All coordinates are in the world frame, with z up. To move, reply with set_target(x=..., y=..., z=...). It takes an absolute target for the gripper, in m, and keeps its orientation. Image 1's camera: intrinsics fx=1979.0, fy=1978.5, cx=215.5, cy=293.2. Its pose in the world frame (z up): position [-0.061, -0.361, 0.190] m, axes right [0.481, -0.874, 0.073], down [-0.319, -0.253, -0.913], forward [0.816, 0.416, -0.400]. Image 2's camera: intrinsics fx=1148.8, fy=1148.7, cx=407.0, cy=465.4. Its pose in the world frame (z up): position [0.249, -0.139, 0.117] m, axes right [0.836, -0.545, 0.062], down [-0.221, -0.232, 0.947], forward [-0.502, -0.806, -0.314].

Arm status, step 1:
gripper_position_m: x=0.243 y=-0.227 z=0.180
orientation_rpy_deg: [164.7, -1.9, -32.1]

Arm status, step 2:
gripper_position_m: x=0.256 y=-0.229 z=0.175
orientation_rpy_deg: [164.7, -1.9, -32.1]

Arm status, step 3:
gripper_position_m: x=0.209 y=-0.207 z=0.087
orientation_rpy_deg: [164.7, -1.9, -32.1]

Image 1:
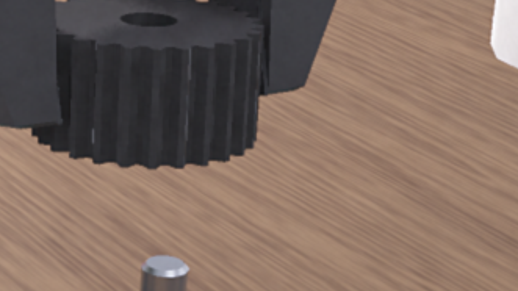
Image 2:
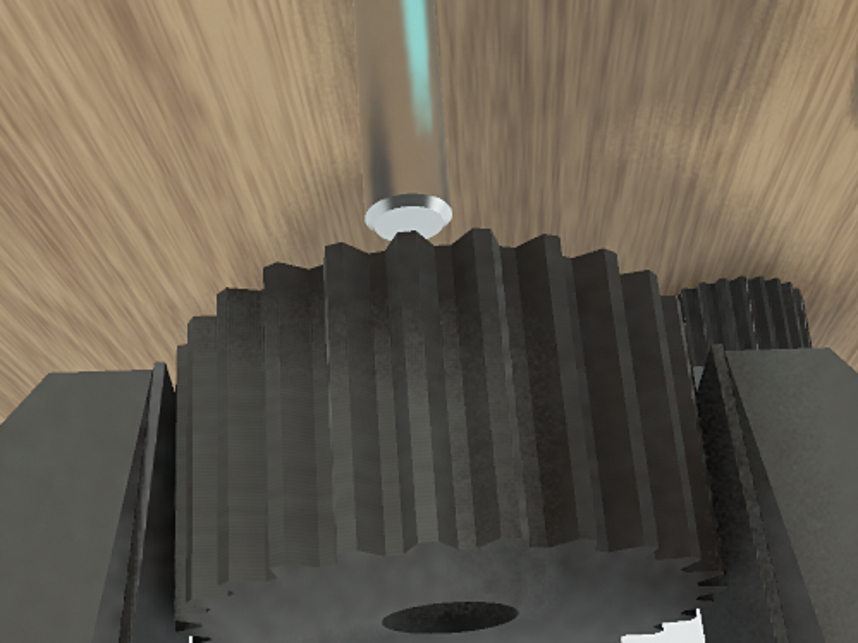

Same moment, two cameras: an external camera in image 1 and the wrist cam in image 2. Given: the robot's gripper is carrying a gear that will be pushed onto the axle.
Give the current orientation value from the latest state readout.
[164.7, -1.9, -32.1]

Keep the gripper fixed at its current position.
set_target(x=0.209, y=-0.207, z=0.087)
